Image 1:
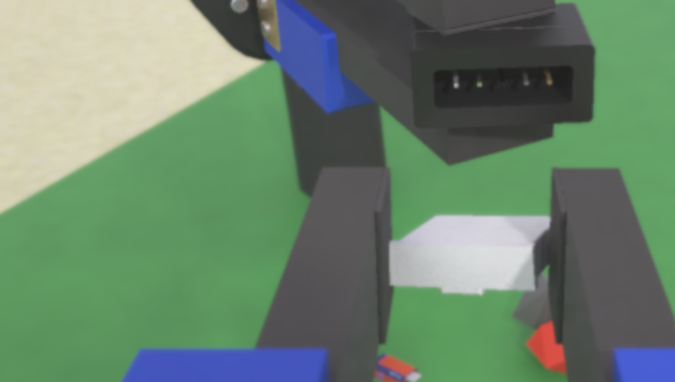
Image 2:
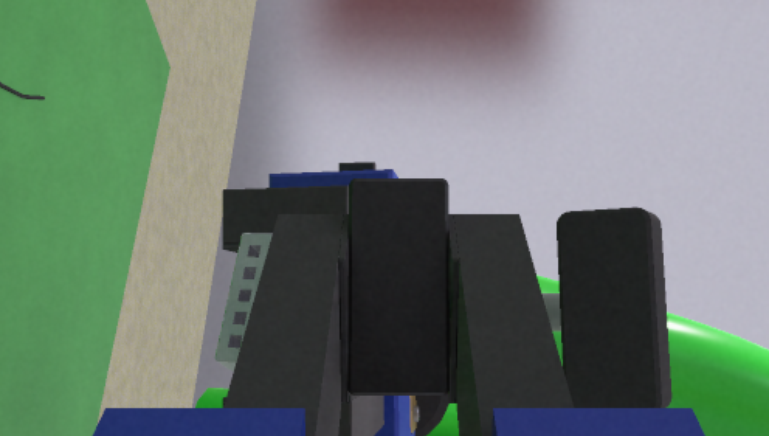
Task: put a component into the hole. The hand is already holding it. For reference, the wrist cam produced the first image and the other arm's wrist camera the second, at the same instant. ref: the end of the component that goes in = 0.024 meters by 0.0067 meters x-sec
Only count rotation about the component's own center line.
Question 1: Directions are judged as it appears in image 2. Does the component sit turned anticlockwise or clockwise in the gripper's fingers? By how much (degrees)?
4° clockwise
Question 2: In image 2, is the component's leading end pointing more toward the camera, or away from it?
toward
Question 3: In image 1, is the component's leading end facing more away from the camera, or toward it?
away
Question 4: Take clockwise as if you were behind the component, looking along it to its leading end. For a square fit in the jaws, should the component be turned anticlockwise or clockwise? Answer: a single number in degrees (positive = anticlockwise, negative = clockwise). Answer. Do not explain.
-4
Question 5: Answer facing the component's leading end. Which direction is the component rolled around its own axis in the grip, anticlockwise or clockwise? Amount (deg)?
4° clockwise
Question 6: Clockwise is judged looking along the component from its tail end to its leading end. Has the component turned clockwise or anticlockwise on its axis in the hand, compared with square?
anticlockwise
